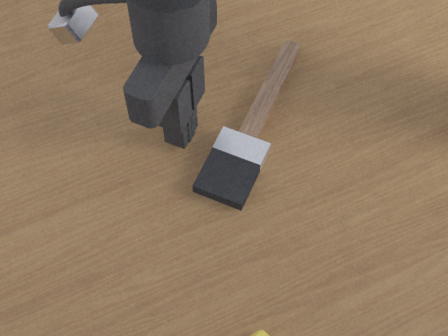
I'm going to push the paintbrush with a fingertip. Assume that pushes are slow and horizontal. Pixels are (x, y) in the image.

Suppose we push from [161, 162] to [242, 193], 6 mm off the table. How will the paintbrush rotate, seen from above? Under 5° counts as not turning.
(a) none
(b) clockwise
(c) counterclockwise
c
